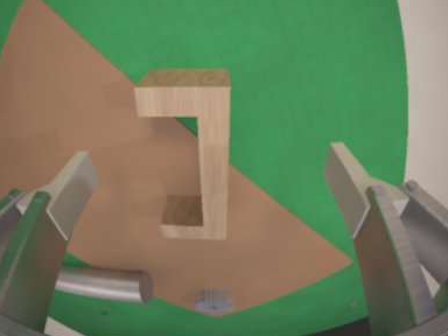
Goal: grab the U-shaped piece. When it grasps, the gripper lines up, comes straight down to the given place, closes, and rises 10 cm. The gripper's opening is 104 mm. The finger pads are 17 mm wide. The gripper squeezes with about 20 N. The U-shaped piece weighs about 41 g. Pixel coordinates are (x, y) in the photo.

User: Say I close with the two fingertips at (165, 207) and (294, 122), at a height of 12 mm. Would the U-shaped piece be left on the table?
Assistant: Yes.
